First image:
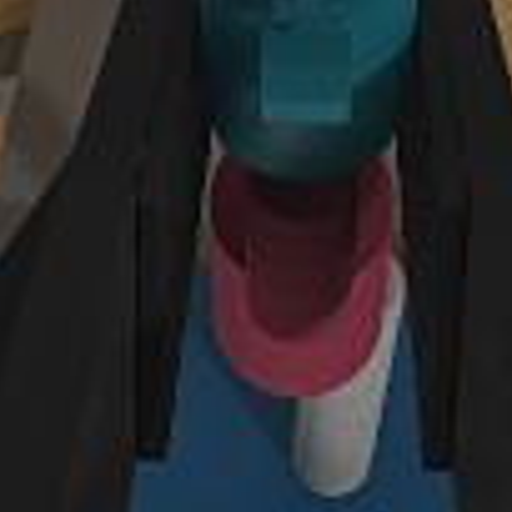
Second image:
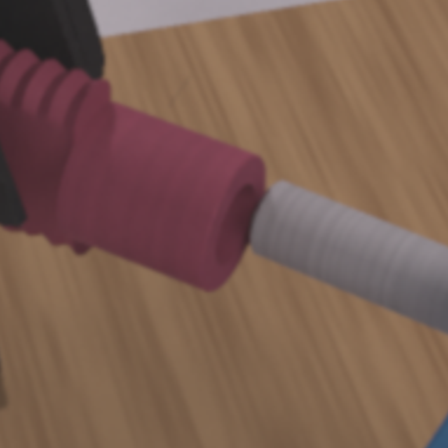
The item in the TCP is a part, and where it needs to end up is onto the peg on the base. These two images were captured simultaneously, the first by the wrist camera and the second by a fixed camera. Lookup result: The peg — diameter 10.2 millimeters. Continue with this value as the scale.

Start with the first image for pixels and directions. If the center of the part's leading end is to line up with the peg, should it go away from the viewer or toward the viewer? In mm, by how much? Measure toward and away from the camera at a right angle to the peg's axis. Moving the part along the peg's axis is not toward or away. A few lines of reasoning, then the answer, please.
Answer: The first image: leading end at [298, 308], peg at [360, 281]
The second image: leading end at [235, 224], peg at [264, 215]
Let g be the gap along the axis, d the offset away from the first image's camera, and s the offset to the right in the first image
s ≈ -6.3 mm
In the first image it looks -3.9 mm out along the axis: 0.5 g + 0.86 d + 0.03 s = -3.9
In the second image it looks 3.1 mm out along the axis: 0.94 g - 0.27 d - 0.19 s = 3.1
Solving: g = 0.7 mm, d = -4.7 mm
Answer: away, 4.7 mm
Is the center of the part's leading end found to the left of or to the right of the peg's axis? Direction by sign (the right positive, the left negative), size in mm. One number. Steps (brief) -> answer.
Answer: Leading end at [298, 308], peg at [360, 281]
Gap along the axis ≈ 0.6 mm
Pushed straight on, it lands at [298, 311]
Its miss has a component of 57.2 px to the left
Scale that way ≈ 9.07 px/mm
Offset = 57.2 / 9.07 = 6.3 mm
Answer: -6.3
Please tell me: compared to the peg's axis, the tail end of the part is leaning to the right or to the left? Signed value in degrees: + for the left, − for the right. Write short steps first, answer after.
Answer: Leading end at [298, 308]
30 mm back along its center line: [303, 143]
If it were straight, that would be at [319, 138]
The difference has a component of 14.9 px to the left
At about 10.45 px/mm, that's 14.9 / 10.45 = 1.4 mm
Its tail end leans asin(1.4 / 30) = 3° that way, so its leading end points to the right
Answer: 3
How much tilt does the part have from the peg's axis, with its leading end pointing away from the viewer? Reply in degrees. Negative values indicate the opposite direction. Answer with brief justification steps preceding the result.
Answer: If it were straight, the part would be seen about 29° from end-on
It's seen about 28° from end-on
Its tail end leans 29 - 28 = 1° toward the viewer, so its leading end points away from the viewer
Answer: 1
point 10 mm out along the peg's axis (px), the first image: [369, 229]
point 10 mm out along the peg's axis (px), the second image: [198, 188]
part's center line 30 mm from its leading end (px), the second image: [32, 146]
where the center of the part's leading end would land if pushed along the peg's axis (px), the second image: [239, 226]
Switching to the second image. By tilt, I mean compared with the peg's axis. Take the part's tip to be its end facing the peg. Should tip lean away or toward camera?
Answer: toward
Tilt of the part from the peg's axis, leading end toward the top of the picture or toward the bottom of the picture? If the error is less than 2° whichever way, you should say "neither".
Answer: neither
